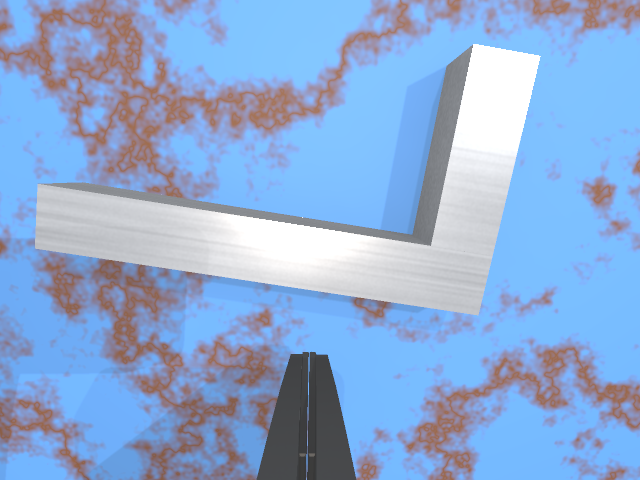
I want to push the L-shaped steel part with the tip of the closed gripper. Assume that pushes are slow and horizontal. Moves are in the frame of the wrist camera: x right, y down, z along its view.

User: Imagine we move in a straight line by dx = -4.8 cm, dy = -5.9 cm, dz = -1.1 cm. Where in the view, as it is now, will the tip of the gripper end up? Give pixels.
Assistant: (99, 137)

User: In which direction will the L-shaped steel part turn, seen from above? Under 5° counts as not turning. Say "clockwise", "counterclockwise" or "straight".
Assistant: clockwise

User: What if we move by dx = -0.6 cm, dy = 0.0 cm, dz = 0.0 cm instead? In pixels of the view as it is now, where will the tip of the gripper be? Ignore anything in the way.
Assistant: (284, 373)

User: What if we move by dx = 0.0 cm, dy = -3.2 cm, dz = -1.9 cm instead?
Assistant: (306, 253)
